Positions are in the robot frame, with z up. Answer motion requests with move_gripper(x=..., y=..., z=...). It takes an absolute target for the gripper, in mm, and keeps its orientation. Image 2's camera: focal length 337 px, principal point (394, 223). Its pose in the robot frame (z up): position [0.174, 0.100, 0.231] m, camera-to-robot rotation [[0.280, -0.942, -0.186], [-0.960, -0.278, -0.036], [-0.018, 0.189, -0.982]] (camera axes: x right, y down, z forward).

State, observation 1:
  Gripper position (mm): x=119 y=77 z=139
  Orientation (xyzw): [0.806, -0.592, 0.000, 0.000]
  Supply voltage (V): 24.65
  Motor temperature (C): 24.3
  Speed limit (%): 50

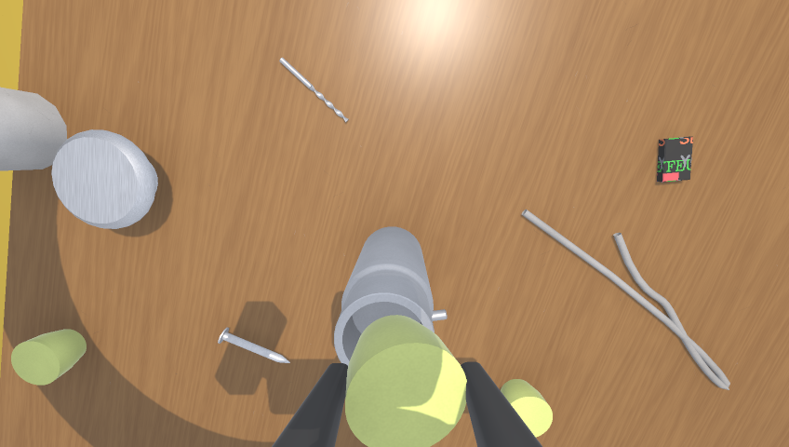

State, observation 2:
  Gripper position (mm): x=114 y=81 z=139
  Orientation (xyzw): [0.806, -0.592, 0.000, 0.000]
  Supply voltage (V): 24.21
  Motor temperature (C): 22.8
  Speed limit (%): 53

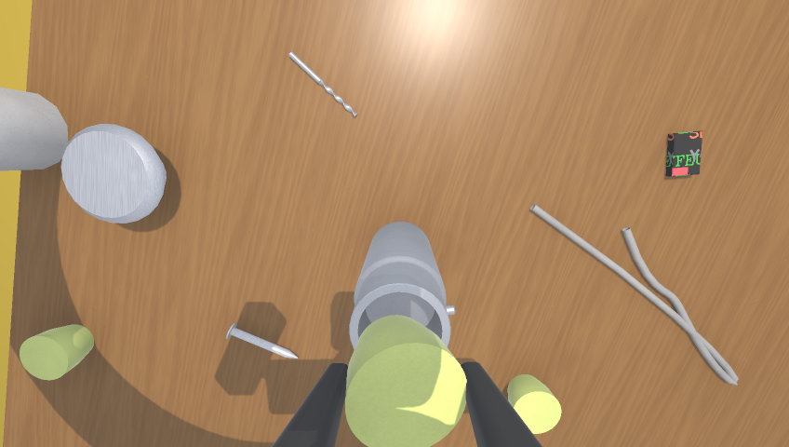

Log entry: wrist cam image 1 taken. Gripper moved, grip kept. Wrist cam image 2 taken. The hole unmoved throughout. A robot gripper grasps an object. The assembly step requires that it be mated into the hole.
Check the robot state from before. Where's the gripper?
x=114 y=81 z=139
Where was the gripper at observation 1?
x=119 y=77 z=139
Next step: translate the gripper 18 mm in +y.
move_gripper(x=114, y=99, z=139)
